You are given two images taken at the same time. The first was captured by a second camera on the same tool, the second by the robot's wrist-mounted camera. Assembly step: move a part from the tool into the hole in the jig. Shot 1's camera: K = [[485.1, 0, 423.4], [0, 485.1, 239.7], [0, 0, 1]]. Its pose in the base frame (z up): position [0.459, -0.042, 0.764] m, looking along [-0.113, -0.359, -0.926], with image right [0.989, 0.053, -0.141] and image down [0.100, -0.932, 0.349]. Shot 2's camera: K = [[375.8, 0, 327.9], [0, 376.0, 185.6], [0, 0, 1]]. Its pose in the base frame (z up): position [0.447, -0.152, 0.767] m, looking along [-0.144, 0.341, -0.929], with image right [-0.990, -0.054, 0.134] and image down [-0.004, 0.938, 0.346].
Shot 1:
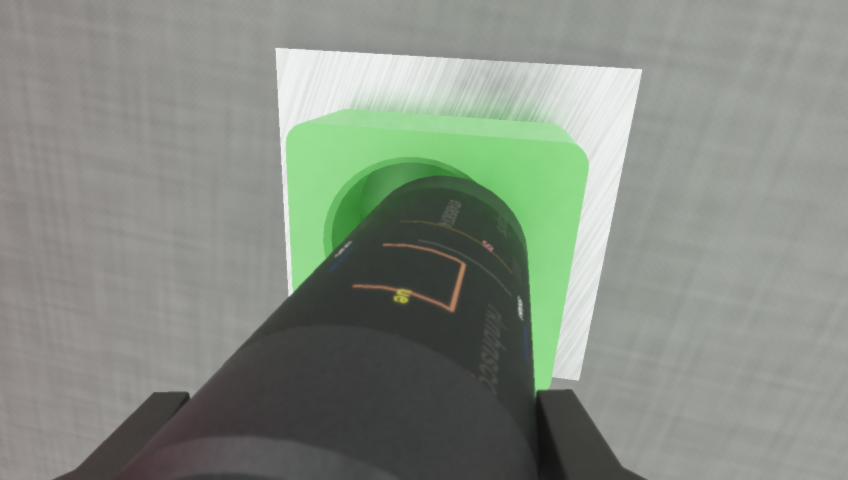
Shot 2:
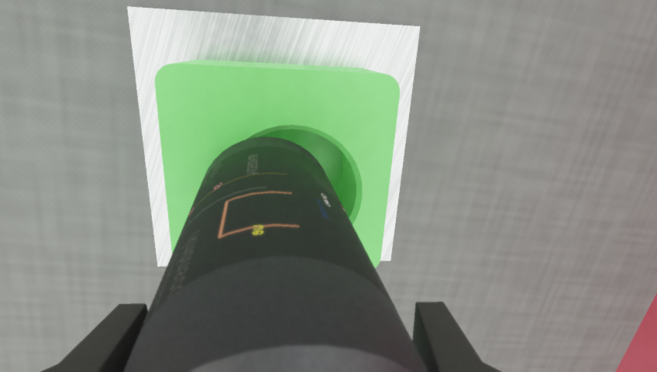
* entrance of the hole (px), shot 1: [413, 249]
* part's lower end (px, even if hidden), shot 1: [444, 254]
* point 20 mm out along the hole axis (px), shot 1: [401, 277]
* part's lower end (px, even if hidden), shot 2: [267, 197]
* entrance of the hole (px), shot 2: [291, 196]
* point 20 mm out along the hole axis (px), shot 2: [294, 218]
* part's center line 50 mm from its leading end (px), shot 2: [270, 269]
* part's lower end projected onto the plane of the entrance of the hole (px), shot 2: [267, 196]
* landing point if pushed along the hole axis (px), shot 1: [444, 253]

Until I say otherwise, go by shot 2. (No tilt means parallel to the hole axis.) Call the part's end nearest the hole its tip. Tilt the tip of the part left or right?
Right

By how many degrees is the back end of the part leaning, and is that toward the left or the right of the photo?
2°, toward the right.

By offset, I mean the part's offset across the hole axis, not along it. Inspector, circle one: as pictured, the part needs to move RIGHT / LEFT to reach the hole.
Right

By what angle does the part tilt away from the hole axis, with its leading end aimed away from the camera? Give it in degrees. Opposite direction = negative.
0
